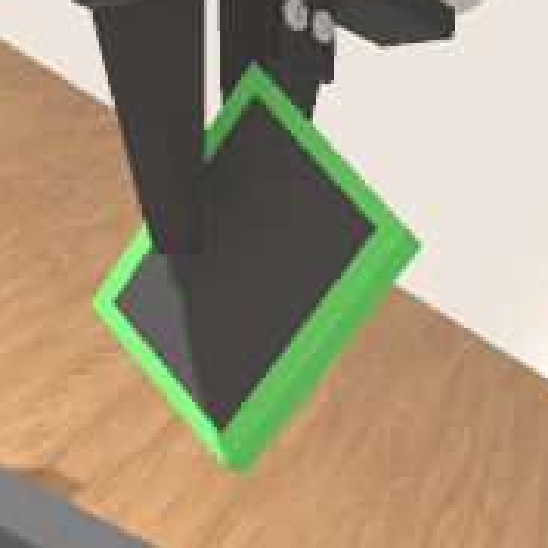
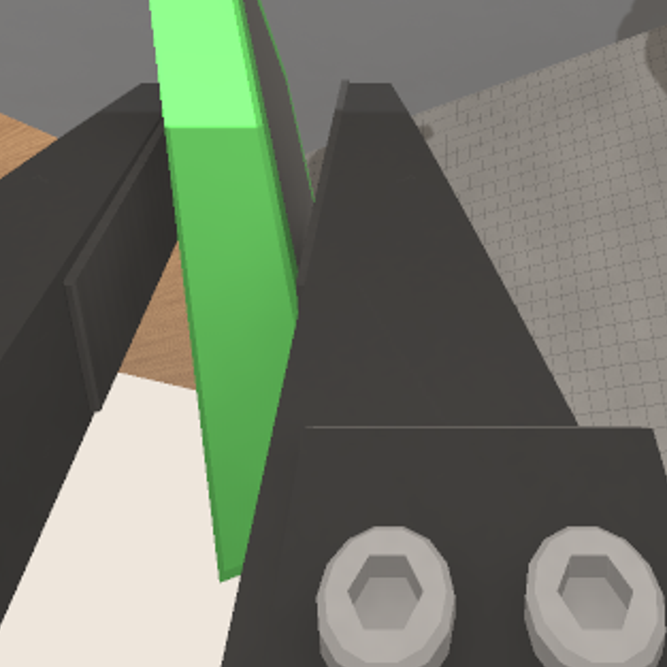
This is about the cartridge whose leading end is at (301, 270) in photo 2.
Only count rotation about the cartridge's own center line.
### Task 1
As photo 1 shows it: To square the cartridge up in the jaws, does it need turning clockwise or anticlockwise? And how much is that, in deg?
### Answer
Anticlockwise, 17°
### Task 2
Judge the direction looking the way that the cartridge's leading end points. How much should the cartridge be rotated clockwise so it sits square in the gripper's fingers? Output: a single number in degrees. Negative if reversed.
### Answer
17
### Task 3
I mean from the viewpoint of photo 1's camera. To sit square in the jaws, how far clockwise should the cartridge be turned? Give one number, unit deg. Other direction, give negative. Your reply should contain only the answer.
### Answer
-17
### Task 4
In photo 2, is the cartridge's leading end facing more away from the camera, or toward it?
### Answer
Away
